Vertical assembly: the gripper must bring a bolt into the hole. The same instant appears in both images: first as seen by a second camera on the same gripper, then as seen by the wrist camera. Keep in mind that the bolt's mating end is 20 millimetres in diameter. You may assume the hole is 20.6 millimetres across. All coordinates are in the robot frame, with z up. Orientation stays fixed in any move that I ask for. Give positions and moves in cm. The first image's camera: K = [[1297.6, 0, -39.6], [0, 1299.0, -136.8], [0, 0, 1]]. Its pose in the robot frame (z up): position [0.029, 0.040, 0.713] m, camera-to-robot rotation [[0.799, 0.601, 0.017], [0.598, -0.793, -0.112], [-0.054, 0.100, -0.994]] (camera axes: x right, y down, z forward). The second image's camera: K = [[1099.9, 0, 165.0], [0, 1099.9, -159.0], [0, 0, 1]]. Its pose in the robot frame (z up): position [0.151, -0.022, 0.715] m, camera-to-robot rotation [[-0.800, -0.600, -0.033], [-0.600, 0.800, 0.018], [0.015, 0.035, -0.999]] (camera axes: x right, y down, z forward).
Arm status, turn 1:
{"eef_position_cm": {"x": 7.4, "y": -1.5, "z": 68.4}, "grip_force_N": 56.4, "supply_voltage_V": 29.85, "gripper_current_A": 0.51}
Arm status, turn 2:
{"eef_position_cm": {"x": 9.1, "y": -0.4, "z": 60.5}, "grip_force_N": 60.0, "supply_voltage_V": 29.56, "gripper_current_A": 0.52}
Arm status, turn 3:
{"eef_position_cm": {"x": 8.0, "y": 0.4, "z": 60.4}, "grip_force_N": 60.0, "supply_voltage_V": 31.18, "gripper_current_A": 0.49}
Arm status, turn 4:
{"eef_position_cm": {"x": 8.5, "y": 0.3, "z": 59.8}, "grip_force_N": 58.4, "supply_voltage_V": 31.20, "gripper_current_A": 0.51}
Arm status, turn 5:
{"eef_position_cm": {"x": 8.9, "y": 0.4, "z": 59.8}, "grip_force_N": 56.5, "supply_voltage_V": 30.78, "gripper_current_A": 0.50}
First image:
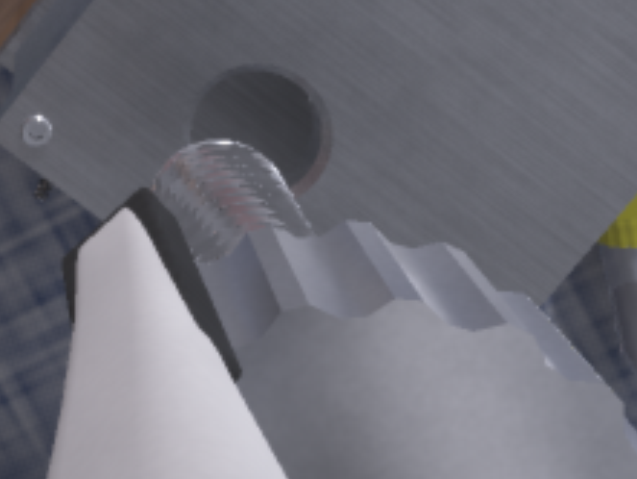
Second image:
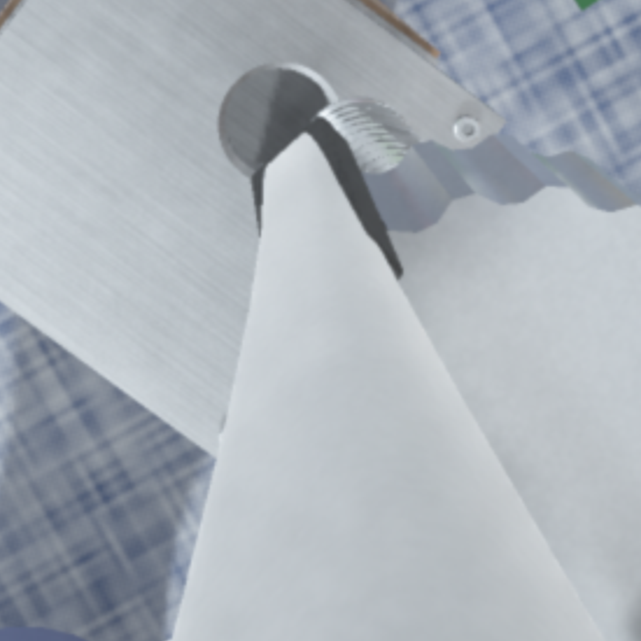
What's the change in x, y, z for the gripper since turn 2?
{"x": -0.2, "y": 0.8, "z": -0.7}
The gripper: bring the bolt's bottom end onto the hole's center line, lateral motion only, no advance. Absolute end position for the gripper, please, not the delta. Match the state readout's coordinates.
{"x": 9.5, "y": 1.2, "z": 59.8}
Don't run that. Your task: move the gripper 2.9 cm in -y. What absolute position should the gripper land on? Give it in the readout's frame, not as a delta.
{"x": 8.9, "y": -2.5, "z": 59.8}
